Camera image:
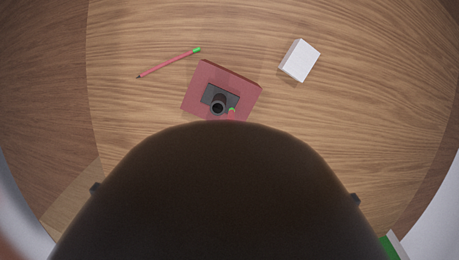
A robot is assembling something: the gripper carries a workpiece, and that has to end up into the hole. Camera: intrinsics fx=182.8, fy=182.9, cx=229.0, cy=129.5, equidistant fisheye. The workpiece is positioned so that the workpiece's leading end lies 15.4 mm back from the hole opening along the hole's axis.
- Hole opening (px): (217, 108)
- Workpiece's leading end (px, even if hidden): (231, 110)
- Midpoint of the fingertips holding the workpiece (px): (227, 144)
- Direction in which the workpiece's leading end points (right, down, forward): [0.03, -0.27, 0.96]
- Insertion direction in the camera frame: [0.01, -0.39, 0.92]
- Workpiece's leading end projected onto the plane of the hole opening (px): (231, 107)

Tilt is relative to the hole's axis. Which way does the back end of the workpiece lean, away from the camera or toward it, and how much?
Toward the camera, 7 degrees.

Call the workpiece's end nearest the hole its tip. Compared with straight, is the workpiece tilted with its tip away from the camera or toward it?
It's tilted with its tip away from the camera.

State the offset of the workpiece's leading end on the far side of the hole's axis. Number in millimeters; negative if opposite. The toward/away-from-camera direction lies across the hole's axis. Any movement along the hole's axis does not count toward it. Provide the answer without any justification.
-3.9
